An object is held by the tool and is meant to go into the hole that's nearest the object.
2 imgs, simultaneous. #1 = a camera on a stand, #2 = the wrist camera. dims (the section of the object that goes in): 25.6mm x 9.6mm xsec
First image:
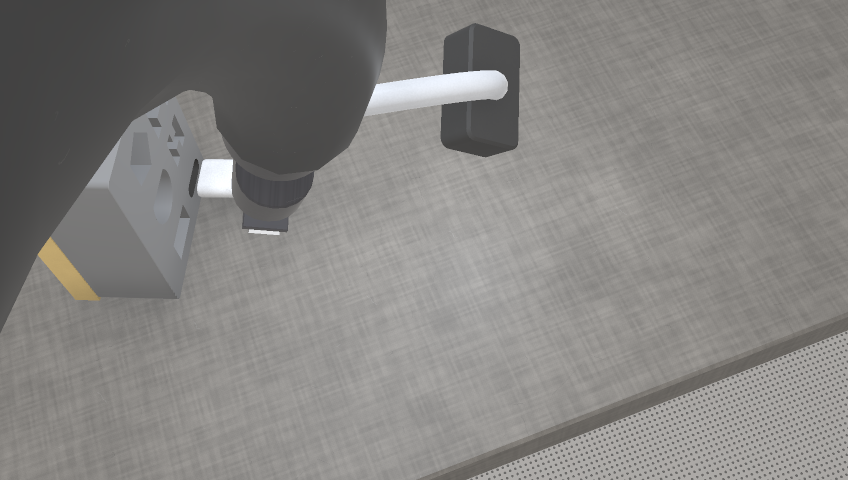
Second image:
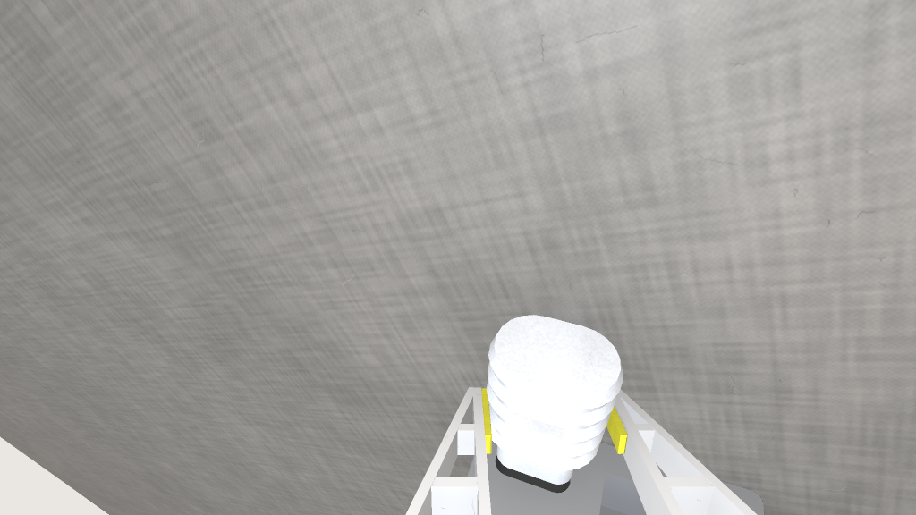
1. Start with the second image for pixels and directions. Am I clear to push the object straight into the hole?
Yes. It's lined up and straight, so push it straight in.
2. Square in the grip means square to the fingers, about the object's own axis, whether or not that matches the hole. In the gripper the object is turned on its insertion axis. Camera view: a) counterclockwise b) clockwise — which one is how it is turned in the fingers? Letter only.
b
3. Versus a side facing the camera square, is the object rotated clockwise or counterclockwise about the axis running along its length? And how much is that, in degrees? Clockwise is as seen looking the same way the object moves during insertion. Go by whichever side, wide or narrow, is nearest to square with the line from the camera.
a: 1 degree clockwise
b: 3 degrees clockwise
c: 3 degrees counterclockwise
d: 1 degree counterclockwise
b
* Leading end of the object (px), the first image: (201, 177)
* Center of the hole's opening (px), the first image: (193, 177)
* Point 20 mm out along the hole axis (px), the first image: (226, 178)
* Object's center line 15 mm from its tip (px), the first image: (226, 178)
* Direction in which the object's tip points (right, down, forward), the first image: [-1.00, -0.02, 0.08]
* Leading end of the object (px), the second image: (533, 463)
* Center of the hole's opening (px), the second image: (532, 469)
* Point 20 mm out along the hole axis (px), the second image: (538, 439)
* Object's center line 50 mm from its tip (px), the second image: (552, 373)
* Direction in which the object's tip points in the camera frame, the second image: [0.00, 0.76, 0.65]
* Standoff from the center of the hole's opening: 4.9 mm
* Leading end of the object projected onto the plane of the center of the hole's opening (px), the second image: (532, 470)
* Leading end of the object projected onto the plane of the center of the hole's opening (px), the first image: (193, 177)
